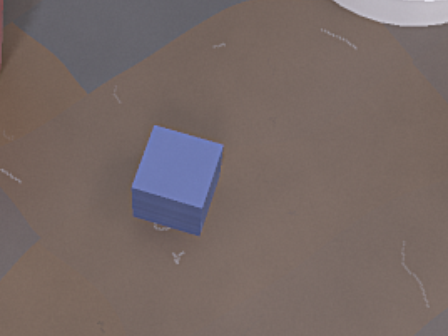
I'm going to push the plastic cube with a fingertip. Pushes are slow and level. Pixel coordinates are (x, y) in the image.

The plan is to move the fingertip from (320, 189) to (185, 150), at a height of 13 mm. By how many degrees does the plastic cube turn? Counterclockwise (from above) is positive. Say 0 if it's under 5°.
54
